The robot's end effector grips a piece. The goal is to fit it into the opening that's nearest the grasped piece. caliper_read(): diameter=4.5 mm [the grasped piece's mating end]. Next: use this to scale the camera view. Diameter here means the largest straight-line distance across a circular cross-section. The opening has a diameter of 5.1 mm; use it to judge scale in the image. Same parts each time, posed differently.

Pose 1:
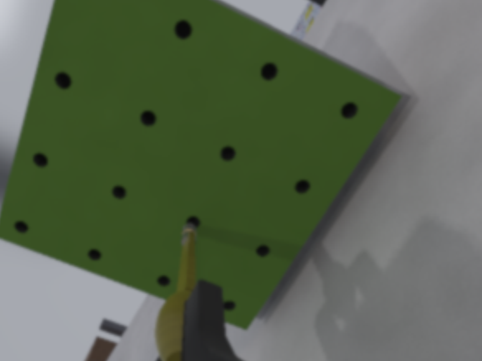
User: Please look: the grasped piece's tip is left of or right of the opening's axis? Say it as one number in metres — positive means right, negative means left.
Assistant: -0.0012
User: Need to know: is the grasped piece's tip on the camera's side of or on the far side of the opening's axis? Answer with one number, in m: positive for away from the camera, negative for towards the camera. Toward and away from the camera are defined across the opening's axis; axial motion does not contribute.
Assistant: 0.0023
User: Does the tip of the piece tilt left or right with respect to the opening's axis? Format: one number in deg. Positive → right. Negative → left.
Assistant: -1
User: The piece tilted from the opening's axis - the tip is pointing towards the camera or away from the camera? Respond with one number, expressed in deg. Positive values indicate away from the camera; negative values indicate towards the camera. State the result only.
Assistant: 4
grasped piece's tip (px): [189, 229]

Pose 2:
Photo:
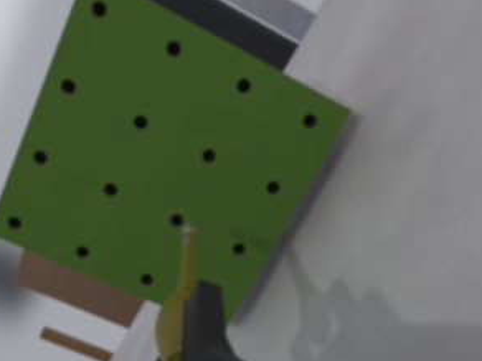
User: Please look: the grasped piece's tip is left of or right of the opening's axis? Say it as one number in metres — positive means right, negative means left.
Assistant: 0.0045
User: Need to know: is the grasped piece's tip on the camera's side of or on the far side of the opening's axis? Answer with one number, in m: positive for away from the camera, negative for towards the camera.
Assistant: -0.0009
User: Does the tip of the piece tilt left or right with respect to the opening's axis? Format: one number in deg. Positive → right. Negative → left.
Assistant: 4
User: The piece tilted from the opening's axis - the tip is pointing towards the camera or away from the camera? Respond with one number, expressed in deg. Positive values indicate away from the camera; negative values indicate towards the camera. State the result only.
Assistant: -7
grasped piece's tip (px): [189, 229]

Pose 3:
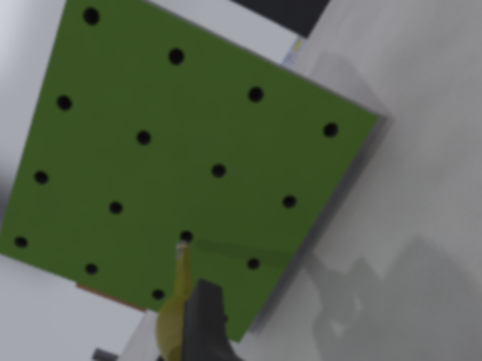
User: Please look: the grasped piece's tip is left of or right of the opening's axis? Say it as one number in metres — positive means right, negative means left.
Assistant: -0.0011
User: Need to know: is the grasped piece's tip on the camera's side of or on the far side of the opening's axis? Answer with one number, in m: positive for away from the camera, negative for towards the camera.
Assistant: 0.0013
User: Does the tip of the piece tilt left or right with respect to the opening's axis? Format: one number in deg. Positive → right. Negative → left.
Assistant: -2
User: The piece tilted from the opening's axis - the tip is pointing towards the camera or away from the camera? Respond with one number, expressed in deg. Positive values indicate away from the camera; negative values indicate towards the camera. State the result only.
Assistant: 7
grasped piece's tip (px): [182, 246]

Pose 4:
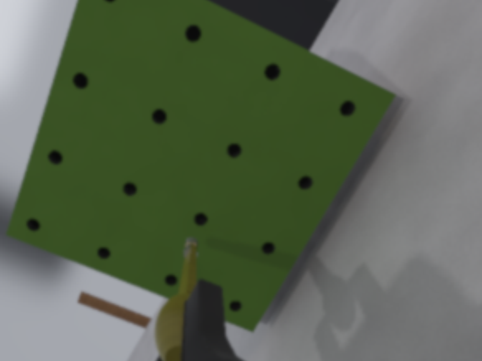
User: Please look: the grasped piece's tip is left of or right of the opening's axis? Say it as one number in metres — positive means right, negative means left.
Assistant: -0.0029
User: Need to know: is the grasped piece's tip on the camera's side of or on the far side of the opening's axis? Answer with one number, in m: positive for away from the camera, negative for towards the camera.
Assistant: 0.0070
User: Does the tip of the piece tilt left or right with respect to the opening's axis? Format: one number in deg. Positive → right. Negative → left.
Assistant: 1
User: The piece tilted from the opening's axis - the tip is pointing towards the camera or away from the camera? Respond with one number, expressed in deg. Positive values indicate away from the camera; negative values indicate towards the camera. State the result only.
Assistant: 3
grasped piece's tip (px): [191, 243]

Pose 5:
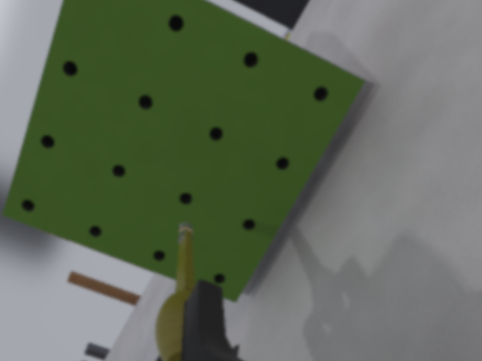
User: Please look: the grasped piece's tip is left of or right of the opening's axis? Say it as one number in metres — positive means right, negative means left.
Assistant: 0.0002
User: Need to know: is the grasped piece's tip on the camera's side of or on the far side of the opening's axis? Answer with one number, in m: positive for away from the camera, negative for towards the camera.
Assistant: 0.0036
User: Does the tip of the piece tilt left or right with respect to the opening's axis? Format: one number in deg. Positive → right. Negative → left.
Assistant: 0
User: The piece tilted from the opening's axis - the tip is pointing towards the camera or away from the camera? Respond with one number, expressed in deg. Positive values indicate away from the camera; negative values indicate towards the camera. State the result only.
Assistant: 0
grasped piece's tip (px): [185, 227]

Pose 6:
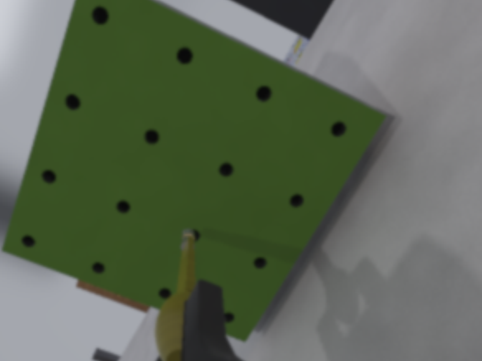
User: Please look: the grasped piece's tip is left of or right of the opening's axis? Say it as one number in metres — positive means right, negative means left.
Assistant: -0.0018
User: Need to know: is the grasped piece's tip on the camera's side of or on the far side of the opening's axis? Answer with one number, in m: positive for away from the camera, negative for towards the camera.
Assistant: -0.0029
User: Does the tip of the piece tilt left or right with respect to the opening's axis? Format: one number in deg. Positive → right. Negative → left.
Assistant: 0
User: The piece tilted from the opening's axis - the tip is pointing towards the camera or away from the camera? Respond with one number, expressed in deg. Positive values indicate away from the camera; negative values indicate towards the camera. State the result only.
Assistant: 2
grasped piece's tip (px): [188, 234]

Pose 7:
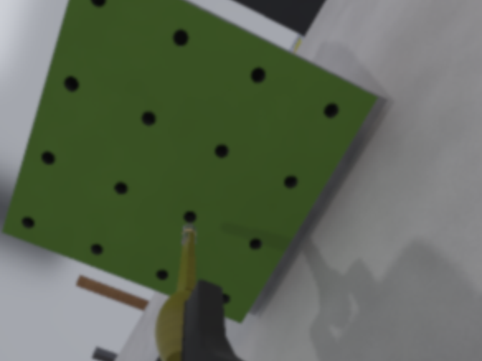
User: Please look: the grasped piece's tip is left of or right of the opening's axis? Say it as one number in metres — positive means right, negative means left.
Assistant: 0.0000
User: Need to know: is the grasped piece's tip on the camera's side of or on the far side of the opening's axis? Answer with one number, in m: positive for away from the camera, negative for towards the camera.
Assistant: 0.0000
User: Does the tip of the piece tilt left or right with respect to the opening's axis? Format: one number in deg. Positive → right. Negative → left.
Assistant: 0
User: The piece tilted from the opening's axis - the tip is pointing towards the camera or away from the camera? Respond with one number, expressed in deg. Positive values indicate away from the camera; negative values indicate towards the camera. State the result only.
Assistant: 0
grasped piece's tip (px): [189, 229]

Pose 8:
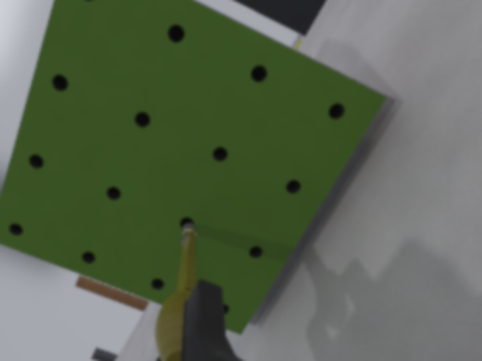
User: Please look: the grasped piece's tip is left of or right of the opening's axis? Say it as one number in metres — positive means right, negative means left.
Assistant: 0.0010
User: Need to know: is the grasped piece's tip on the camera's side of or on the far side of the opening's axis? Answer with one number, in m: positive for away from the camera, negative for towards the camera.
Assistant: 0.0011
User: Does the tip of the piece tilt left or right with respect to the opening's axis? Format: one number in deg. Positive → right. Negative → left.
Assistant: 0
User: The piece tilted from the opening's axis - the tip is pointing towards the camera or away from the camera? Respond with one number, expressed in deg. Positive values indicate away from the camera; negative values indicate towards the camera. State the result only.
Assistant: 0
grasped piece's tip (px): [189, 229]
